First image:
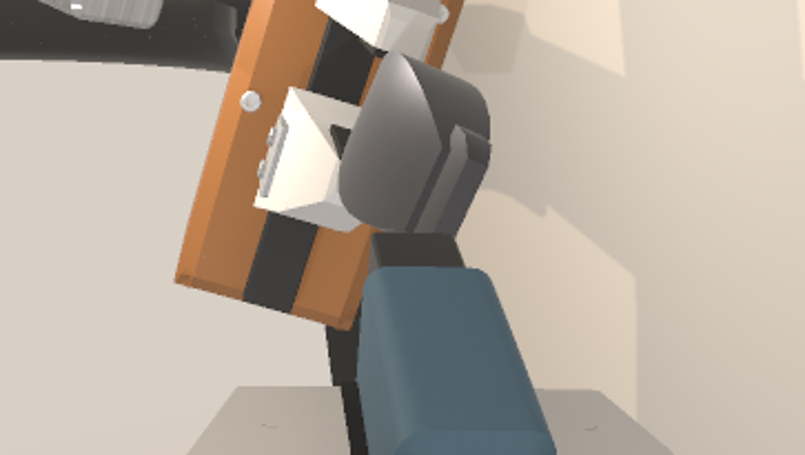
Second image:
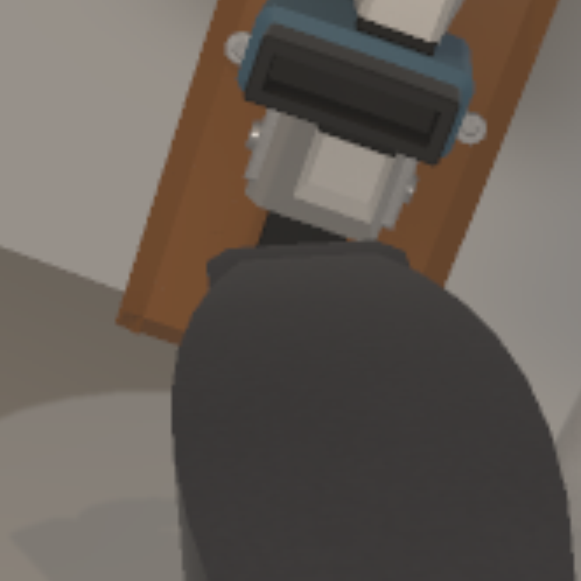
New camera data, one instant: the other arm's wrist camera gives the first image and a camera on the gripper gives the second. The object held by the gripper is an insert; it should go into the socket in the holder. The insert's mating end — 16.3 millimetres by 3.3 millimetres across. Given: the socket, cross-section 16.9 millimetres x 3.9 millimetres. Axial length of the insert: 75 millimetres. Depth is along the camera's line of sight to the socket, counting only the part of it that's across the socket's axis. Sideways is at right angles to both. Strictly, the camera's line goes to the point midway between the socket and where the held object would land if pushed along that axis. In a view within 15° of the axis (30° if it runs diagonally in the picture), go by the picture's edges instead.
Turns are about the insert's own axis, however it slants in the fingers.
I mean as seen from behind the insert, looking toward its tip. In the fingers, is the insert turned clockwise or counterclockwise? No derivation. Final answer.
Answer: counterclockwise
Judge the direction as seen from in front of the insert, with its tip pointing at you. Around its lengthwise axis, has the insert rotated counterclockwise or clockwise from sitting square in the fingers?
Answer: clockwise
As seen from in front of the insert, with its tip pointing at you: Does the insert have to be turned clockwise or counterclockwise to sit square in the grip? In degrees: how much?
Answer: 5° counterclockwise
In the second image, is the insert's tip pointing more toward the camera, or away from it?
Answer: away
